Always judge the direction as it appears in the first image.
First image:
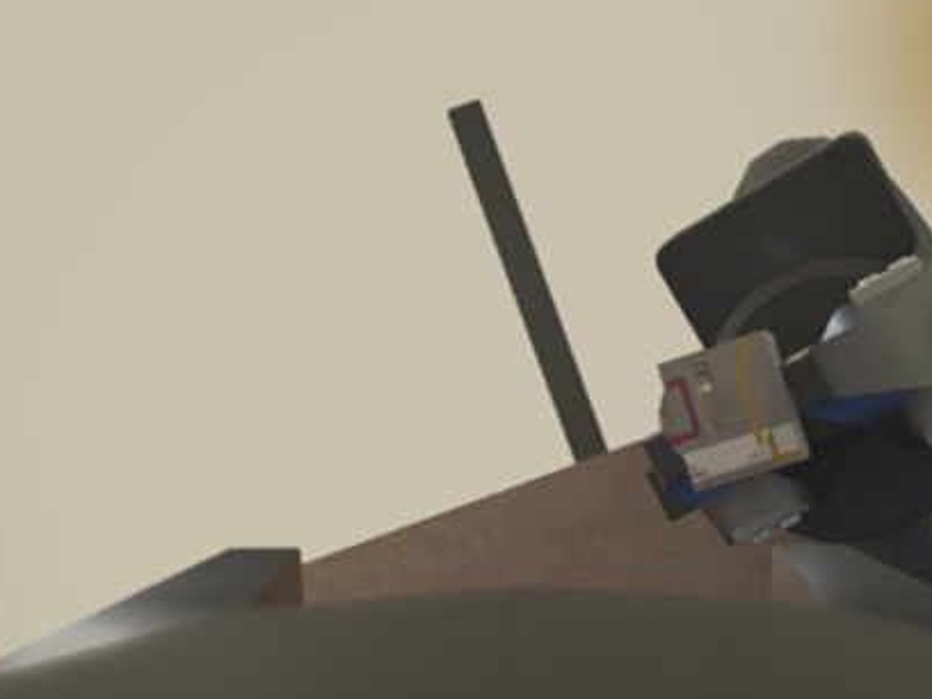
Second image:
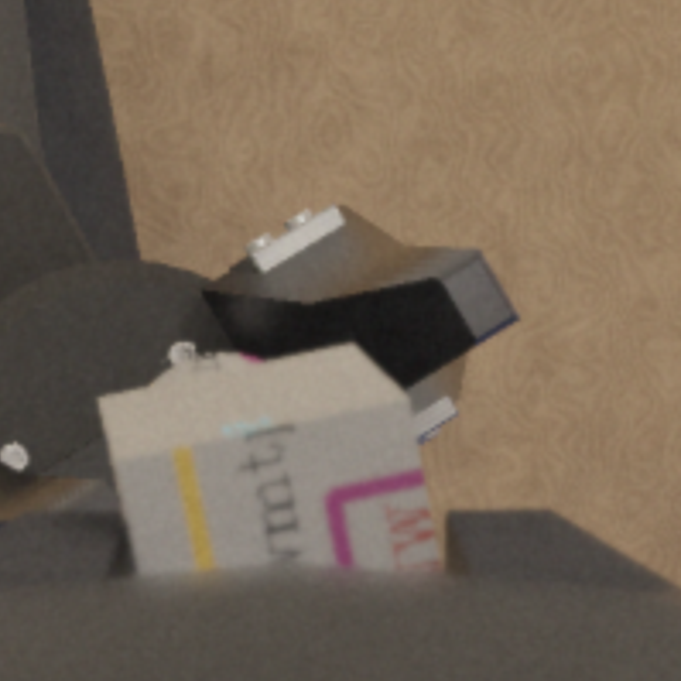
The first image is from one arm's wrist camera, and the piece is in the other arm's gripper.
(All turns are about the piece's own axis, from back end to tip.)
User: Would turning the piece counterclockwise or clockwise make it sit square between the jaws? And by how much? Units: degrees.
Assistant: counterclockwise, 11°
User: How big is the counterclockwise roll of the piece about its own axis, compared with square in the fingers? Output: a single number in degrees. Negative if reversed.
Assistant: -11
